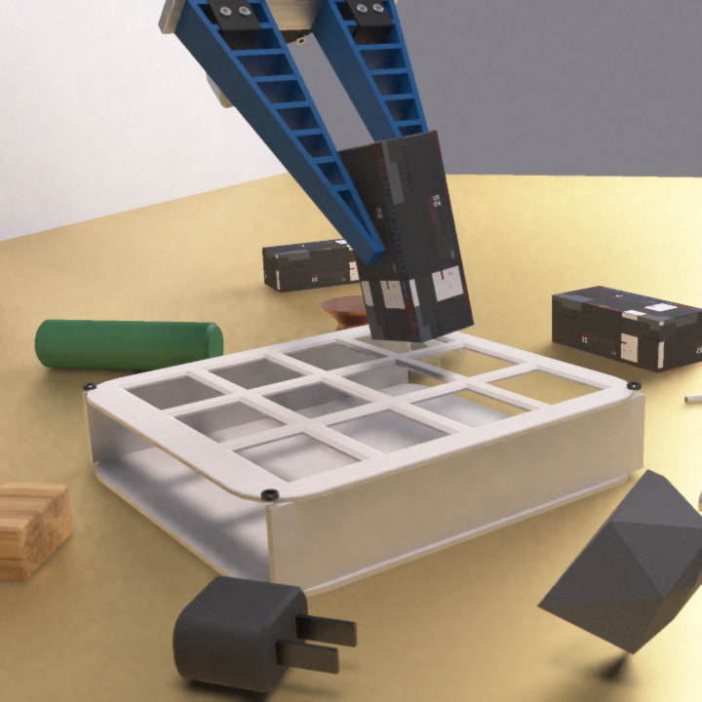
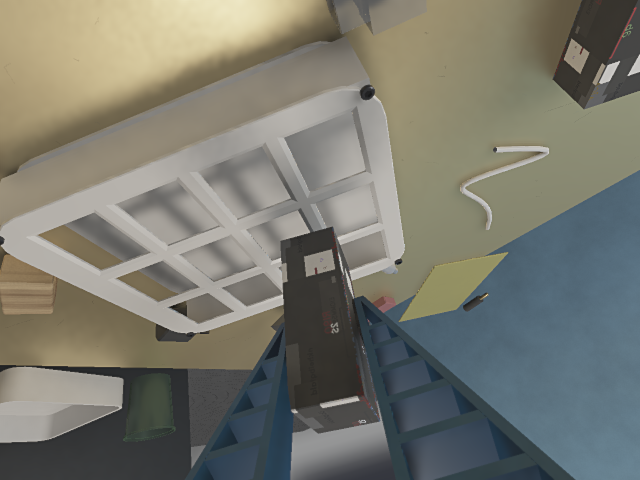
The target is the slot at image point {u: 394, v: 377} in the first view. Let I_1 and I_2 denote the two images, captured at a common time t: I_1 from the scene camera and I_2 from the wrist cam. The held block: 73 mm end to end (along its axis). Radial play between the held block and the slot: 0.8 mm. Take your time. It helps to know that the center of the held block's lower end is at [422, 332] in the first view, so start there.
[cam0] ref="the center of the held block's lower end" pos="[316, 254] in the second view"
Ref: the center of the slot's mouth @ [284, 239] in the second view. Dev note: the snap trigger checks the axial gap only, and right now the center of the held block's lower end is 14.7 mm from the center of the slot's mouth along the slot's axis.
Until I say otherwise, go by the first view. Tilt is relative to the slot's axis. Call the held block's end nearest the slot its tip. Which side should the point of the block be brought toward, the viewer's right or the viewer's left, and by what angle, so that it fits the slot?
The viewer's left, 10°

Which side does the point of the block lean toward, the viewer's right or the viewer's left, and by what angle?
The viewer's right, 10°

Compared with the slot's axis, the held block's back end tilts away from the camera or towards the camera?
away

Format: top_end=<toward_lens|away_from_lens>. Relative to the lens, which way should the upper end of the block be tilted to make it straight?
top_end=toward_lens

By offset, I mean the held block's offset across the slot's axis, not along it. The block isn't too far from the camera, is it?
Yes, it is.

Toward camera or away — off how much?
8.2 mm away from the camera.

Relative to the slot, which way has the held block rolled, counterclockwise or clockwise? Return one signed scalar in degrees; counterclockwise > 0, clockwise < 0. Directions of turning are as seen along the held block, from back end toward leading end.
-1

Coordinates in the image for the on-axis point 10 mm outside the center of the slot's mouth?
[393, 351]

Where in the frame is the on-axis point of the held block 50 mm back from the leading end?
[395, 202]

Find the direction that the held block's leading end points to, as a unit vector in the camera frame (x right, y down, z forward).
[0.21, 0.96, 0.19]

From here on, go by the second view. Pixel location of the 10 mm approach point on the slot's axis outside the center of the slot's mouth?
[288, 255]

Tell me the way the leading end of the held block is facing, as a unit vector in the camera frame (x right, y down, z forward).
[-0.11, -0.73, 0.67]

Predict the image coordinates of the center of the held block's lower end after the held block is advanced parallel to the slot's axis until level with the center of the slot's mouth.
[309, 229]

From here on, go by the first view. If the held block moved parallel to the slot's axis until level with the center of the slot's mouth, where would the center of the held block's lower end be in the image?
[423, 369]

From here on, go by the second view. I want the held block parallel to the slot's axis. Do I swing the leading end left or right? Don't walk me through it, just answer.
left

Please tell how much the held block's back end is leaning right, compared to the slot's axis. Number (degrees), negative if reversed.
-7
